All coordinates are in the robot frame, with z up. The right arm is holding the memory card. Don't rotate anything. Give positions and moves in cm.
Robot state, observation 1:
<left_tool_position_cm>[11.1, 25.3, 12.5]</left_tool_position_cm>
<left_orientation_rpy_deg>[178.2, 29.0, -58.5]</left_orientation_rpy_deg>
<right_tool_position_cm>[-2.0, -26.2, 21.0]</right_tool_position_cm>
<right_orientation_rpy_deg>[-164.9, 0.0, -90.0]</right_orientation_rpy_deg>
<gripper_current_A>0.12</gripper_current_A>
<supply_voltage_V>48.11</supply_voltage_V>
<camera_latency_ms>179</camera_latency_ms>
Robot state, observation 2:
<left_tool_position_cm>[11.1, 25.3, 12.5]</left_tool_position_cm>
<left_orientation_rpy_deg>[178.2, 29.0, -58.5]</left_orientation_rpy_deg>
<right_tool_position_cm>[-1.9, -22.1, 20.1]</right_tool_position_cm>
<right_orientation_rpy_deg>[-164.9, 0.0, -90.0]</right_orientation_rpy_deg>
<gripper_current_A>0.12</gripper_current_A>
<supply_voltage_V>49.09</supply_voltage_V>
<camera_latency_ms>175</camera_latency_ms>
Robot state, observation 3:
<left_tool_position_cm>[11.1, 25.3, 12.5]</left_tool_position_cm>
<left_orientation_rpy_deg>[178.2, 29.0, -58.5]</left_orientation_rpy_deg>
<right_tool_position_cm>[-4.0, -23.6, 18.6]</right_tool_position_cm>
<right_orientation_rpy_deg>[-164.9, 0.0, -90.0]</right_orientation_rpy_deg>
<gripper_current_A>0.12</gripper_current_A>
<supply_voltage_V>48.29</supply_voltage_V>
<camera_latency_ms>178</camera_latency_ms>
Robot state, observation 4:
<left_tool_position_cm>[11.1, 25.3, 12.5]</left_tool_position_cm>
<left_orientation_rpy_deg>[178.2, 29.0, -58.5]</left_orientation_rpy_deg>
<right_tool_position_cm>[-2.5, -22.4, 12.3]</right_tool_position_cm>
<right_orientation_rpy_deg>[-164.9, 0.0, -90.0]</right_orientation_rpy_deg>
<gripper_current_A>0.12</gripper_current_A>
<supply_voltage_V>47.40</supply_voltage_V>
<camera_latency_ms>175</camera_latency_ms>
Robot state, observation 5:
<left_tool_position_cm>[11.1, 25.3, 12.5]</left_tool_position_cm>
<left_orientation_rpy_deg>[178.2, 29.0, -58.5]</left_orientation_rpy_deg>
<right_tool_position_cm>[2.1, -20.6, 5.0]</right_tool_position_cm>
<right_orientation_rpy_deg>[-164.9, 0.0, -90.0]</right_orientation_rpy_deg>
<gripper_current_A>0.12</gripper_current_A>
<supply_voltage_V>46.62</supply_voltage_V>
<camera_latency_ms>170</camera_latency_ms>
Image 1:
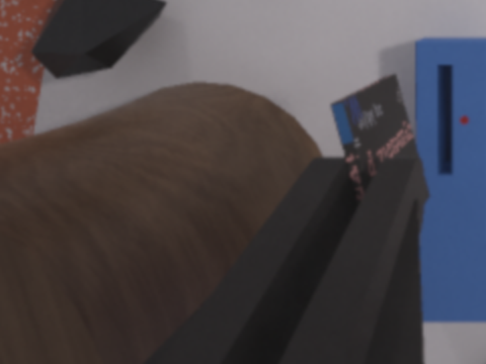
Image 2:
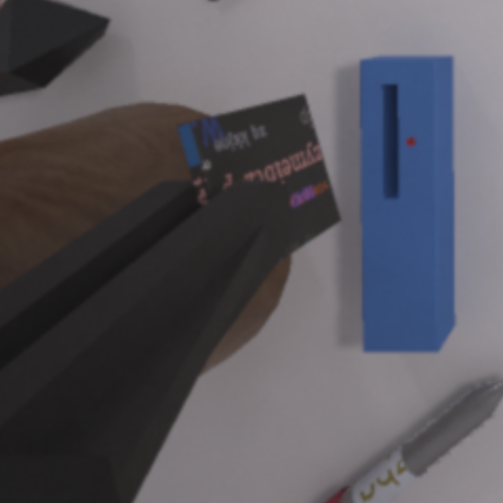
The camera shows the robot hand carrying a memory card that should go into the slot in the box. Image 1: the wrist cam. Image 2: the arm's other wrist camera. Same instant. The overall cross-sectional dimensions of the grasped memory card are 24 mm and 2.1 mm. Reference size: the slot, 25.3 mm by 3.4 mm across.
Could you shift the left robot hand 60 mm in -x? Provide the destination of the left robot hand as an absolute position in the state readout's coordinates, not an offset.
[5.1, 25.3, 12.5]
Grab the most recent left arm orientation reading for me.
[178.2, 29.0, -58.5]
